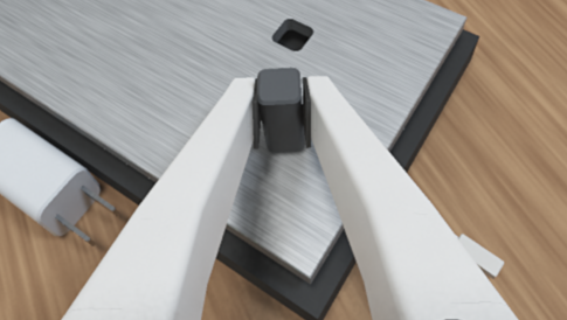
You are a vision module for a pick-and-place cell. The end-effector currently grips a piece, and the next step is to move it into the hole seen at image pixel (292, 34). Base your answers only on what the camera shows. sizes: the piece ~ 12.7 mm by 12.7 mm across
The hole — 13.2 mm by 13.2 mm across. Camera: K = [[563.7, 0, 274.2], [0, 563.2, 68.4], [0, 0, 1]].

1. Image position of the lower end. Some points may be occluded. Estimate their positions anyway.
(285, 136)
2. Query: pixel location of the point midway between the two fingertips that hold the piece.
(281, 98)
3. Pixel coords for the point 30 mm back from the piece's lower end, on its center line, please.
(279, 87)
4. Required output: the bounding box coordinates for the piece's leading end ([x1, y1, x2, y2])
[268, 120, 302, 151]
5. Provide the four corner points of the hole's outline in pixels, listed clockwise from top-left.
(287, 16), (316, 29), (298, 53), (268, 39)
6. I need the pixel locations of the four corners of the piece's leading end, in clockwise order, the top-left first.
(268, 122), (301, 120), (302, 150), (269, 151)
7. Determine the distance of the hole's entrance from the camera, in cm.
21.6 cm
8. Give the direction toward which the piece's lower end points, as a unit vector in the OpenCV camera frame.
[0.08, 0.57, 0.82]
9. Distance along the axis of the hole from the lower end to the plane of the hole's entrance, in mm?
1.4 mm
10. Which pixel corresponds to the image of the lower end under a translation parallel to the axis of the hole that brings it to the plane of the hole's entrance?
(285, 138)
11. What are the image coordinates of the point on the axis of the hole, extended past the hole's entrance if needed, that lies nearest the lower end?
(292, 32)
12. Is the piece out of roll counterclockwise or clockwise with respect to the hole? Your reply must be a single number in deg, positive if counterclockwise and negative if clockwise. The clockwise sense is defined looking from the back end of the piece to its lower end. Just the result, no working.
34
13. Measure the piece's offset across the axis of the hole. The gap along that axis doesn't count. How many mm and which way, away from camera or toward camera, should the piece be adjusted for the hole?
43.6 mm away from the camera.
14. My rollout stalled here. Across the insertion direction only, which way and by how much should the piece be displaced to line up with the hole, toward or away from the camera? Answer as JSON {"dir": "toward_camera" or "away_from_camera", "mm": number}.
{"dir": "away_from_camera", "mm": 43.6}
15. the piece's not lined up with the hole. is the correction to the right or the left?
to the right
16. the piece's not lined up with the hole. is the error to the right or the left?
to the left
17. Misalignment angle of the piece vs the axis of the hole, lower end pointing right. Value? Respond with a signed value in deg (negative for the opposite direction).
0
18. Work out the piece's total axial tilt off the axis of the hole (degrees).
1°
